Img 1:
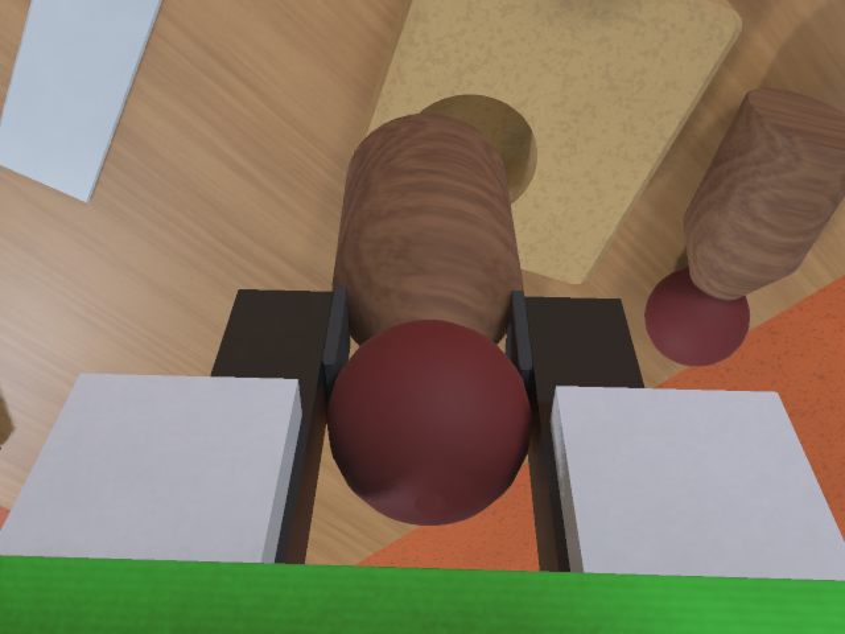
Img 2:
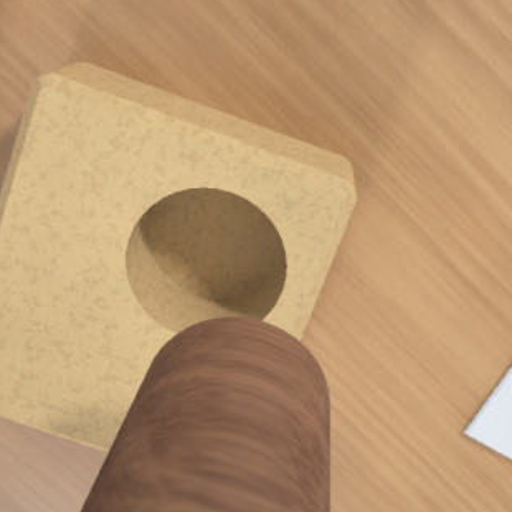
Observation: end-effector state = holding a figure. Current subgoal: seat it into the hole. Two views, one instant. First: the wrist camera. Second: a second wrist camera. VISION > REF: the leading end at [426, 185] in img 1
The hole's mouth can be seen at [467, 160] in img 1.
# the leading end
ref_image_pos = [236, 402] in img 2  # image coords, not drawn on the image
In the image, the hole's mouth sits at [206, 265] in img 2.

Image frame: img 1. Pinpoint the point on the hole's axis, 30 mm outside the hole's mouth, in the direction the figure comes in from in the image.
[473, 253]
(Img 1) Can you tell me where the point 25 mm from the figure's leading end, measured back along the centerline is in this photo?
[427, 284]
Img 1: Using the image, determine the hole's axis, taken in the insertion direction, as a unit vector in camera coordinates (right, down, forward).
[0.02, -0.64, 0.77]
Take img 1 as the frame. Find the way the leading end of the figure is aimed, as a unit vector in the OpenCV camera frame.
[0.00, -0.65, 0.76]
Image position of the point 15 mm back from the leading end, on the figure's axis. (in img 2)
[220, 474]
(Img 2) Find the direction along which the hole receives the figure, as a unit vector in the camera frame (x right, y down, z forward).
[0.01, -0.23, 0.97]
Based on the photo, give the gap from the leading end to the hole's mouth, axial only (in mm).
24.8
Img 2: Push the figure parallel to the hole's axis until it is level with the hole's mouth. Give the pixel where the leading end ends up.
[253, 319]
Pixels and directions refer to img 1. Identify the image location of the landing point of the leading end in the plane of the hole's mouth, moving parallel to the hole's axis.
[427, 114]
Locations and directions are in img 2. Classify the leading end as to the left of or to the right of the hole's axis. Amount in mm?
9.8 mm right
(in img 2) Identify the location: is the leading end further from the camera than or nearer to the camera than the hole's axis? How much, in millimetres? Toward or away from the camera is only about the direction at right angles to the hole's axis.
6.9 mm further
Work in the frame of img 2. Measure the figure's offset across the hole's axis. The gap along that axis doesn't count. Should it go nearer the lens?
Yes
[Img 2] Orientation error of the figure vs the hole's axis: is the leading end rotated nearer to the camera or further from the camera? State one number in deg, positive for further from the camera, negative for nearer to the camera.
0
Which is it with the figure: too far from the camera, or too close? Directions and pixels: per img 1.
Too close to the camera, 9.6 mm.
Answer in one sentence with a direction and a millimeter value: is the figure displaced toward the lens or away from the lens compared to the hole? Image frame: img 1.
It is displaced 9.6 mm toward the lens.
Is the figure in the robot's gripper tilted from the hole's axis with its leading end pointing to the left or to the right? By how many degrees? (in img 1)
1° left
